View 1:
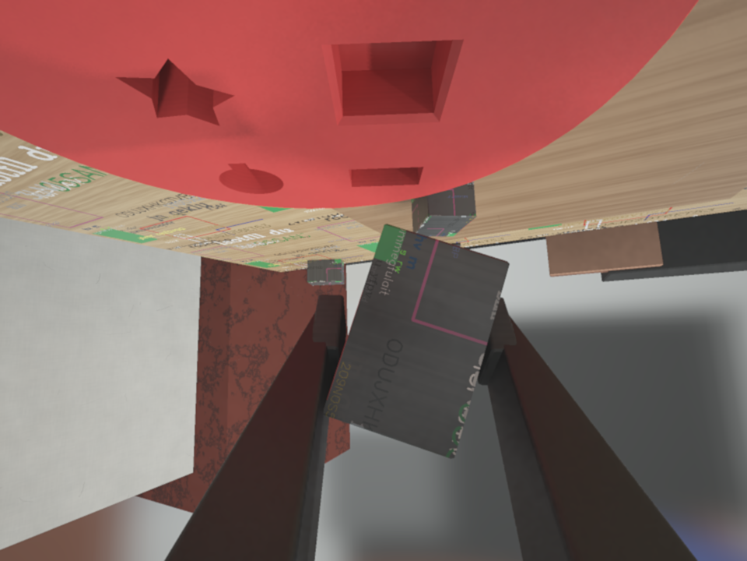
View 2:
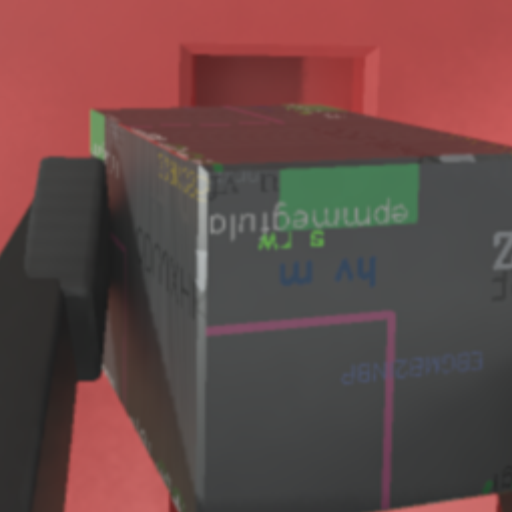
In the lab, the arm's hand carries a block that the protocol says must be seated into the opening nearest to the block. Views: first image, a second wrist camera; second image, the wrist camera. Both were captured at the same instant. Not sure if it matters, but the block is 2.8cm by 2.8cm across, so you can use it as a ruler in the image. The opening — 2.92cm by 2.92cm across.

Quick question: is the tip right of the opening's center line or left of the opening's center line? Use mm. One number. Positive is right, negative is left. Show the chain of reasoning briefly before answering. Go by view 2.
Tip at (206, 223), opening at (276, 142)
Gap along the axis ≈ 47.5 mm
Pushed straight in, it lands at (217, 154)
Its miss has a component of 58.7 px left
Scale that way ≈ 5.92 px/mm
Offset = 58.7 / 5.92 = 9.9 mm
Final answer: -9.9
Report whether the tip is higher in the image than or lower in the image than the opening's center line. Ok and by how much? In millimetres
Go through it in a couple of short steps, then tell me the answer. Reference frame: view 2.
Tip at (206, 223), opening at (276, 142)
Gap along the axis ≈ 47.5 mm
Pushed straight in, it lands at (217, 154)
Its miss has a component of 12.5 px down in the image
Scale that way ≈ 5.81 px/mm
Offset = 12.5 / 5.81 = 2.2 mm
Final answer: 2.2 mm lower
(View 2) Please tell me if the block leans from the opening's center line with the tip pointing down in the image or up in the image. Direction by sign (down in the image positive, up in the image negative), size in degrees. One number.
1
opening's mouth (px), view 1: (390, 89)
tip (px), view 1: (436, 254)
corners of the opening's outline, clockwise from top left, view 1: (331, 51), (453, 46), (434, 118), (342, 122)
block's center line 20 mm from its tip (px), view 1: (413, 329)
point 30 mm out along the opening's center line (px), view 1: (394, 192)
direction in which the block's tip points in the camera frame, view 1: [0.31, -0.95, 0.10]
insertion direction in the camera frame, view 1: [-0.03, -0.99, 0.14]
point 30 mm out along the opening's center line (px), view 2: (284, 177)
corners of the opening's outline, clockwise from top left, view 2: (191, 54), (366, 57), (360, 228), (188, 223)
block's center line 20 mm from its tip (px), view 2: (268, 266)
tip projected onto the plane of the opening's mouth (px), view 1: (426, 82)
